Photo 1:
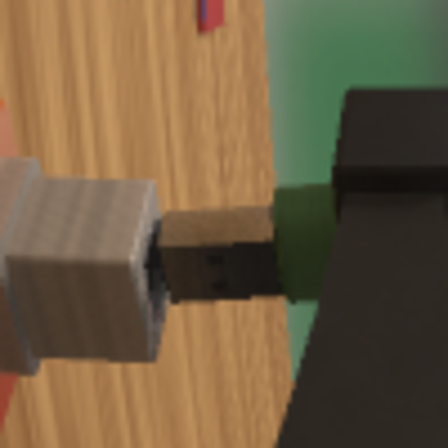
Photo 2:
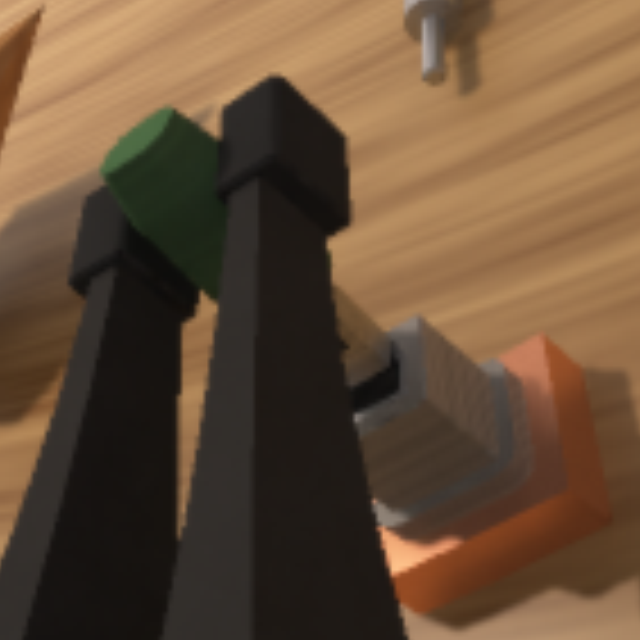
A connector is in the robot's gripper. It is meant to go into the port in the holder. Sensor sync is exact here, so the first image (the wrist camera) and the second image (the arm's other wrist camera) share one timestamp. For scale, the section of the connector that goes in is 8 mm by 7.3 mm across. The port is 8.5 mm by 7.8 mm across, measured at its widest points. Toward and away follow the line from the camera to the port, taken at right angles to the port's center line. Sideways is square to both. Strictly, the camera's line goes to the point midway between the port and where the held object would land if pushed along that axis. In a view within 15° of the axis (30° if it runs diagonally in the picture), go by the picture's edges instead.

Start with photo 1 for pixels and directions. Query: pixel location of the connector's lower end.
[164, 253]
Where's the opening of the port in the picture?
[155, 271]
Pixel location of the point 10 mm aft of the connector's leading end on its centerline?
[259, 247]
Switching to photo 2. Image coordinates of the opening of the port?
[367, 383]
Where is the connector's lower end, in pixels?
[364, 363]
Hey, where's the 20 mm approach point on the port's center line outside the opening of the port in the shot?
[242, 279]
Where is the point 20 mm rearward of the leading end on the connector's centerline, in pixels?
[241, 246]
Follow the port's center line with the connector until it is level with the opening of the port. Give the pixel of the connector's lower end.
[367, 365]
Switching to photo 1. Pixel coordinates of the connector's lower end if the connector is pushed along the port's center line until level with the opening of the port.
[159, 253]
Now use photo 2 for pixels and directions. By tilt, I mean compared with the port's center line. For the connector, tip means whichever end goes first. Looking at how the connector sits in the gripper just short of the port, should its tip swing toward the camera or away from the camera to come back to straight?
Its tip should swing 5.5° away from the camera.
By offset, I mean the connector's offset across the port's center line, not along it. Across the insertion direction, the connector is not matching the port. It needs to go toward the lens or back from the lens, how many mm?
Toward the lens, 2 mm.
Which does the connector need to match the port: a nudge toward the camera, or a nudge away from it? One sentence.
It needs a nudge toward the camera.
